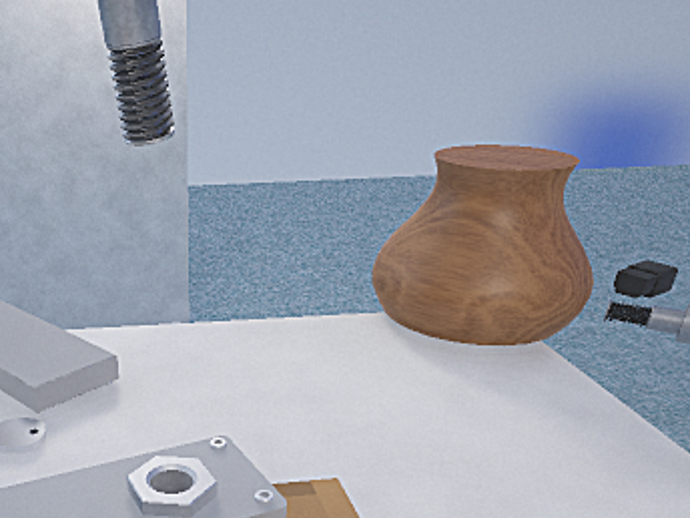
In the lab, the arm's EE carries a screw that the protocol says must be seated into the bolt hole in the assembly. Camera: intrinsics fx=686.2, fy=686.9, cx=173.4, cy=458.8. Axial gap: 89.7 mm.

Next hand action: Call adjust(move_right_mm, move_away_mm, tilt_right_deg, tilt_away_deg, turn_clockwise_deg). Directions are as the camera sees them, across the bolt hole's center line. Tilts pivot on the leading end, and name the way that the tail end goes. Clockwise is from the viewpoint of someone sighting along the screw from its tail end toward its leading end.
adjust(2.8, -3.9, 7, 9, 0)
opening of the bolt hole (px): [171, 478]
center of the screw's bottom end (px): [149, 136]
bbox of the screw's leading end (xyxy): [123, 127, 175, 146]
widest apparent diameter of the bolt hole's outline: 43 px
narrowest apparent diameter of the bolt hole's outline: 25 px
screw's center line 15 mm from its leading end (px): [137, 61]
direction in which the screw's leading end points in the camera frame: [0.15, 0.72, 0.68]
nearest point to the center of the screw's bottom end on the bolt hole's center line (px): [162, 139]
